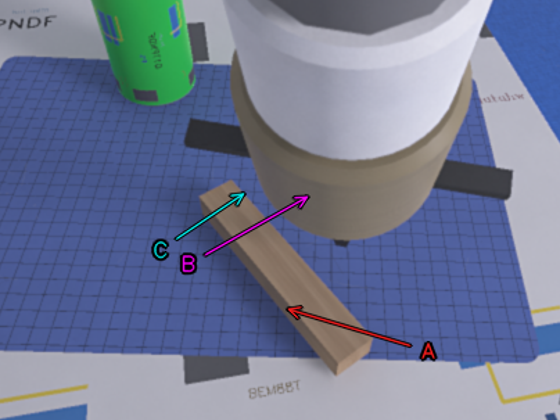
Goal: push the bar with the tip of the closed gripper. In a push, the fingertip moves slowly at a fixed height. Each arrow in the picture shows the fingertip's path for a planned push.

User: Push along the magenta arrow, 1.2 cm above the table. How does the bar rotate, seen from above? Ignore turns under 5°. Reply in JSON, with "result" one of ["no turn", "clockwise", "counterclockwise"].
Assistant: {"result": "clockwise"}
